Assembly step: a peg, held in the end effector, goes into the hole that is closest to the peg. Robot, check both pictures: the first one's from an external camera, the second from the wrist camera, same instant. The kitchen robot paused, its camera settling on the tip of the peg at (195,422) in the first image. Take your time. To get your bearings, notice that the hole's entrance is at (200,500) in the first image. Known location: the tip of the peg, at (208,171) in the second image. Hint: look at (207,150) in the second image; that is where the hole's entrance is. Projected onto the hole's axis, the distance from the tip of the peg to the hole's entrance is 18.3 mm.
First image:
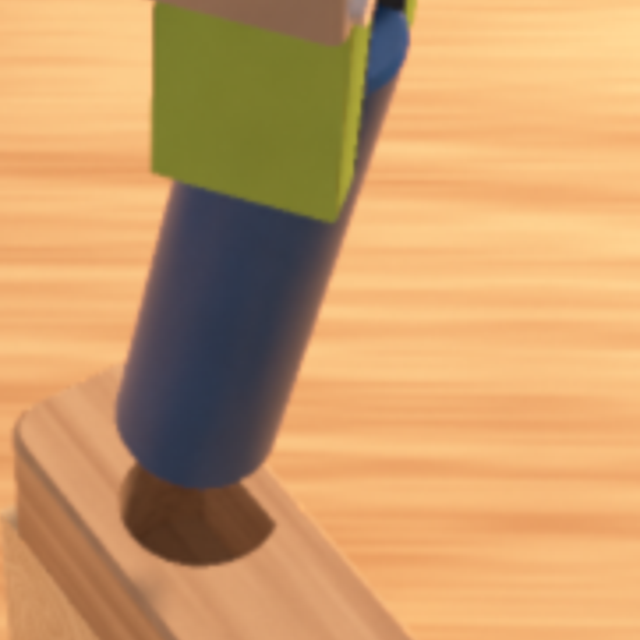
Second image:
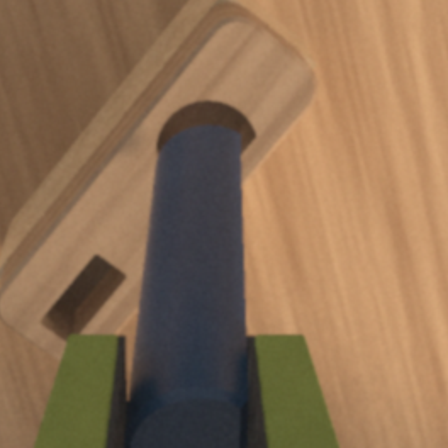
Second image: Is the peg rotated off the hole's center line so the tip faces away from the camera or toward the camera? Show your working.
Tip at (208,171)
50 mm back along its center line: (205,304)
If it were straight, that would be at (225,256)
The difference has a component of 45.0 px away from the camera
At about 5.34 px/mm, that's 45.0 / 5.34 = 8.4 mm
Its back end leans asin(8.4 / 50) = 10° that way, so its tip points toward the camera
So: Toward
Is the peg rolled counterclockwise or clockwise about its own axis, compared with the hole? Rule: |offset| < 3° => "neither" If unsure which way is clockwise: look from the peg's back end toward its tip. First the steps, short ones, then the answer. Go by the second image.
Across its tip, its midline runs from (172,170) to (245,171)
Matched to the hole, that would run from (180,150) to (236,191)
So it's rolled about 39° counterclockwise
So: Counterclockwise
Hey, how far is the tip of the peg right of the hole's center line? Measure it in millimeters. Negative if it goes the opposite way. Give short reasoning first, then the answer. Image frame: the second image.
Tip at (208,171), hole at (207,150)
Gap along the axis ≈ 18.3 mm
Pushed straight in, it lands at (204,147)
Its miss has a component of 2.7 px left
Scale that way ≈ 4.33 px/mm
Offset = 2.7 / 4.33 = 0.6 mm
So: -0.6
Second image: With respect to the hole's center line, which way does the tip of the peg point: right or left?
Right
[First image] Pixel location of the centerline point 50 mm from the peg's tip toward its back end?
(258,211)
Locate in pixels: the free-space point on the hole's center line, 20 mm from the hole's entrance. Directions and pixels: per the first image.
(201,411)
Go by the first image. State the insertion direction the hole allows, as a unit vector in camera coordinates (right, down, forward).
[-0.02, 0.71, 0.70]
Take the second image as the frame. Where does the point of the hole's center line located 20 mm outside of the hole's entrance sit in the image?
(212,176)
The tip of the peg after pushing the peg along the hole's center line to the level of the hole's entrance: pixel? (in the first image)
(194,503)
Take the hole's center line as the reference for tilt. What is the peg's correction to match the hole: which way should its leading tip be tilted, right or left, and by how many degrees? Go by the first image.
Right, 9 degrees
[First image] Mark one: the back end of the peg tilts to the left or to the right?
right
